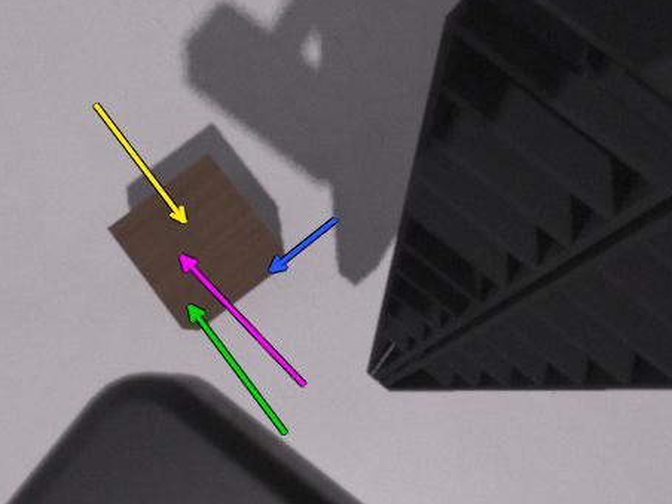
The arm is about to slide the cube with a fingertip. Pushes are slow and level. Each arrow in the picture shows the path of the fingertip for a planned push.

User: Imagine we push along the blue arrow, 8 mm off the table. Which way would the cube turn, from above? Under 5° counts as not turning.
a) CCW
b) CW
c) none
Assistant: b

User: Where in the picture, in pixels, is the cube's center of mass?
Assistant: (203, 247)

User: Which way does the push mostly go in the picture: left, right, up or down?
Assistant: left
